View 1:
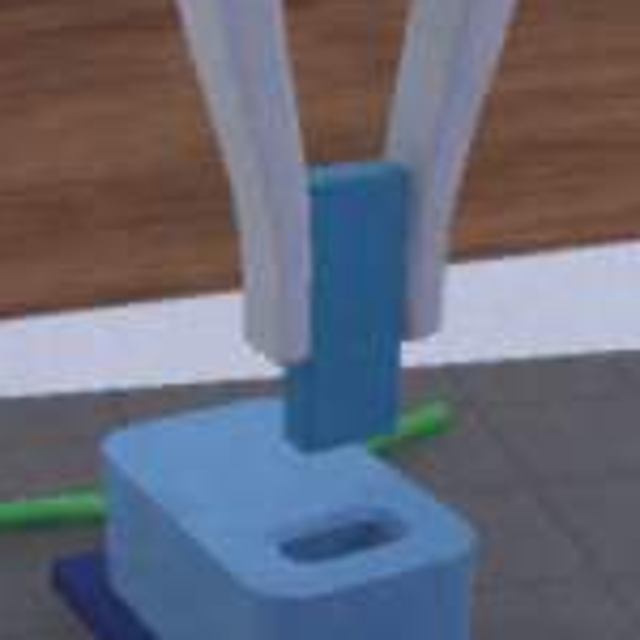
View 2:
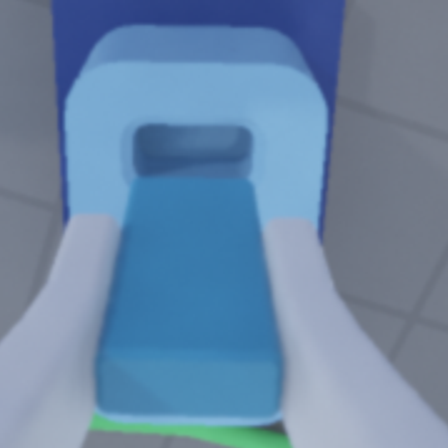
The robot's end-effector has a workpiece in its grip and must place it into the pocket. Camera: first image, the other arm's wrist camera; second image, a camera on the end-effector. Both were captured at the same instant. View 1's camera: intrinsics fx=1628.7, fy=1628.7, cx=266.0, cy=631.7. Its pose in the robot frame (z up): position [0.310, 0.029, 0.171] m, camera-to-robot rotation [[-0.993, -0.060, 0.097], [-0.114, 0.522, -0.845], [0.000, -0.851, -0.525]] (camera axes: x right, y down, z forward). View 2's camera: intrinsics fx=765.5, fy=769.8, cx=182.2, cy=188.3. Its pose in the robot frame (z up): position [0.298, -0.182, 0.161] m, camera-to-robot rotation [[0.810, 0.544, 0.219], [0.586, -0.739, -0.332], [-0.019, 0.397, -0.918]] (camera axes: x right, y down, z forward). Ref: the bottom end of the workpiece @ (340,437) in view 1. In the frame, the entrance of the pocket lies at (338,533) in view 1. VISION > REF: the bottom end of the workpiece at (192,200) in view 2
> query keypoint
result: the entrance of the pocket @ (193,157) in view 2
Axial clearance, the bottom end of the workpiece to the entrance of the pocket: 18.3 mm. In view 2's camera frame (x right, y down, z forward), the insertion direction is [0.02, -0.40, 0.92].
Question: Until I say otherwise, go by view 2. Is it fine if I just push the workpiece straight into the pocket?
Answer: Yes. It's lined up and straight, so slide it straight in.
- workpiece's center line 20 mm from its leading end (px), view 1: (343,324)
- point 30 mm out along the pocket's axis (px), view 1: (342,372)
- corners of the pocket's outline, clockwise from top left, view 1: (269,534), (374,507), (406,532), (300,561)
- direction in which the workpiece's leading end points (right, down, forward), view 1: [0.00, 0.85, 0.53]
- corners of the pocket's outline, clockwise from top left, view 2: (131,127), (255,129), (252,186), (132,184)
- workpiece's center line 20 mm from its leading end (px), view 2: (190,264)
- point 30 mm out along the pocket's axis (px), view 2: (191,235)
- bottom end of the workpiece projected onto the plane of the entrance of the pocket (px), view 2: (193,157)
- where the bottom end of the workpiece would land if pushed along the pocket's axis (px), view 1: (338,533)
